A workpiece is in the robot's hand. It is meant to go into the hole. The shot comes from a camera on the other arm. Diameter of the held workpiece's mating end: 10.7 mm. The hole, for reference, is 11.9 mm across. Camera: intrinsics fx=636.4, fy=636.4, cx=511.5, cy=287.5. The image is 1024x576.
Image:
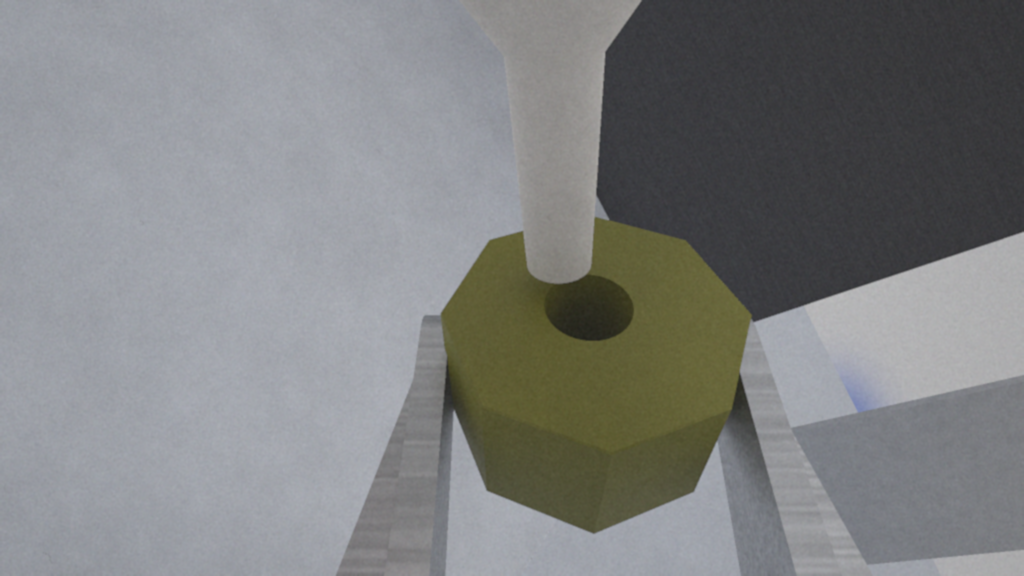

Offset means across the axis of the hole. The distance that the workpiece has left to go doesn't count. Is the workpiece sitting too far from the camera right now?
Yes
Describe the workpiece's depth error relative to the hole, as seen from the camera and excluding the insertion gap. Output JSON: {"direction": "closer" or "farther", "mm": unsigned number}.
{"direction": "farther", "mm": 4}
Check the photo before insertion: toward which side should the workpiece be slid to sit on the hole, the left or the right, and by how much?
The right, 5 mm
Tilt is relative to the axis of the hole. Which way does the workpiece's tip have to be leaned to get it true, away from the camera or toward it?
Away
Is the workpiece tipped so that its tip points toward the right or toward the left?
Its tip points toward the right.
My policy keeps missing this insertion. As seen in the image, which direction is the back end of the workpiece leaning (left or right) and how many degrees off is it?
Left, 5 degrees
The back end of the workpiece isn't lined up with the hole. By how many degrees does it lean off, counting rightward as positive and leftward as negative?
-5°
